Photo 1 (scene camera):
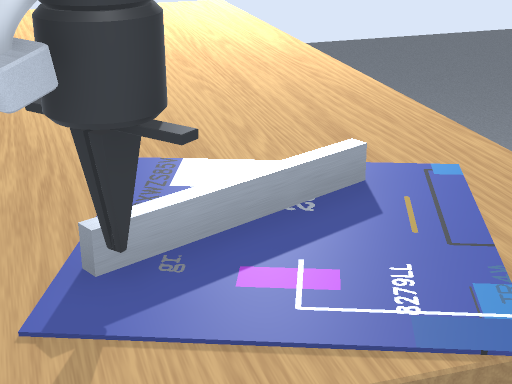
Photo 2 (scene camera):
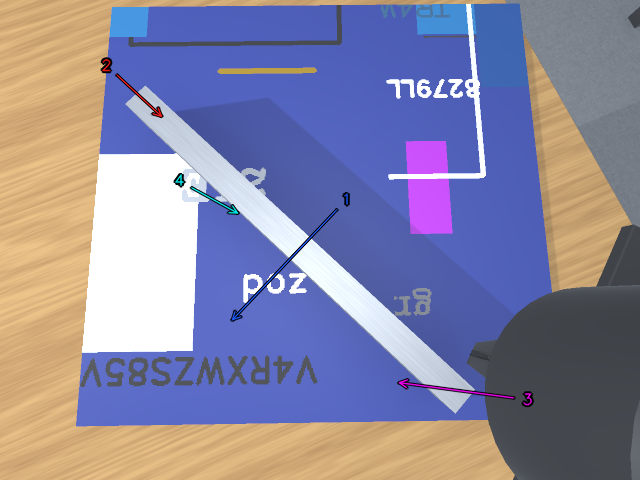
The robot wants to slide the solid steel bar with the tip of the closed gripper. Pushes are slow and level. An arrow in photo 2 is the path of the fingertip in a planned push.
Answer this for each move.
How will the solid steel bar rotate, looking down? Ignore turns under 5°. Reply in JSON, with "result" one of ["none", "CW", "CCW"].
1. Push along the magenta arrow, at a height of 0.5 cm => {"result": "CW"}
